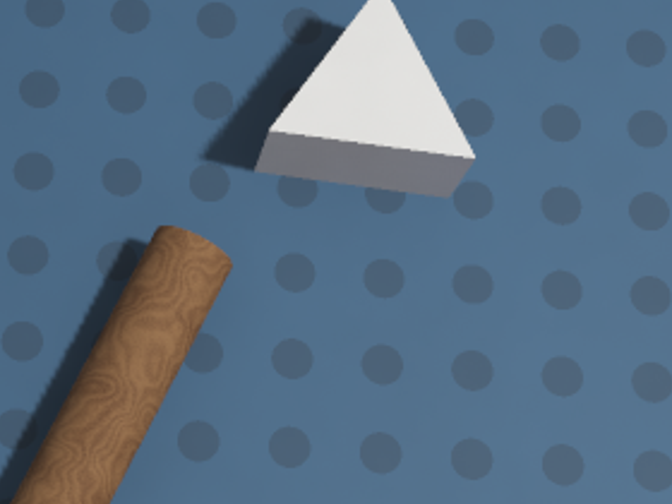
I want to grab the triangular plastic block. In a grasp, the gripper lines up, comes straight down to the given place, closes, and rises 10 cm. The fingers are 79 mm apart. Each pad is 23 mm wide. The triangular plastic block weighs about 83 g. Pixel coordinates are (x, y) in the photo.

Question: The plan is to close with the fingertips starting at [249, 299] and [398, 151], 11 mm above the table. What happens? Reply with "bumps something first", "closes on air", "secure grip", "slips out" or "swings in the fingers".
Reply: bumps something first
